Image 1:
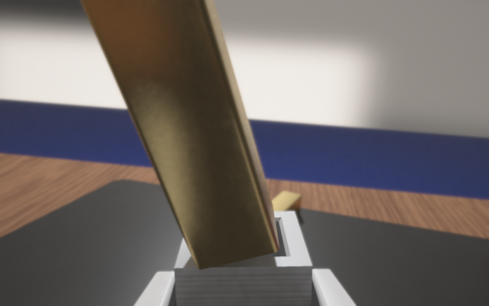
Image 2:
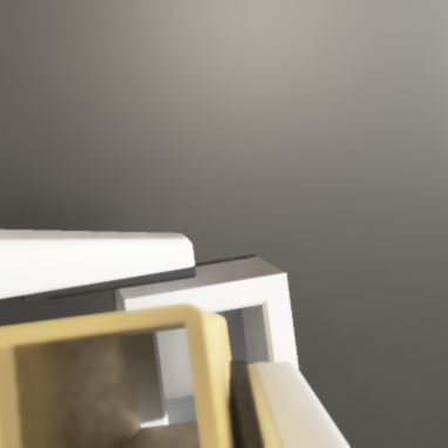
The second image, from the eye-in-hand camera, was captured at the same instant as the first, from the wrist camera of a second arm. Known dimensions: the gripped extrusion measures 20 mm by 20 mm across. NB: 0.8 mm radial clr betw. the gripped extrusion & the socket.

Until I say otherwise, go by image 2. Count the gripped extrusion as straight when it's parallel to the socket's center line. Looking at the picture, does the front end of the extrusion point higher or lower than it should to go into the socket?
lower
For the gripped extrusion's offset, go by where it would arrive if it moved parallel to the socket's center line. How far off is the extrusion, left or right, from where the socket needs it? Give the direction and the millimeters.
8 mm left
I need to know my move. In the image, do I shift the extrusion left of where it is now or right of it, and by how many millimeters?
Right of it, 8 mm
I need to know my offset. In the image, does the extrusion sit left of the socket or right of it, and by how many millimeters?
Left of it, 8 mm
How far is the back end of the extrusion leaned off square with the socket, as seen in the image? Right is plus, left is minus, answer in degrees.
-14°
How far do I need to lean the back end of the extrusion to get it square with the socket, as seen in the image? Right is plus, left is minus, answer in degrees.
14°
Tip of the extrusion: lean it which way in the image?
Left
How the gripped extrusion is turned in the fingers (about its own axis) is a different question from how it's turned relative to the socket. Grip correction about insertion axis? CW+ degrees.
+5°
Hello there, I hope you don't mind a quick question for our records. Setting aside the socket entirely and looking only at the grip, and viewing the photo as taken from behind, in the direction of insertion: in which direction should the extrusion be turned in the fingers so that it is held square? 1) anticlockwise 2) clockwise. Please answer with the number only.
2
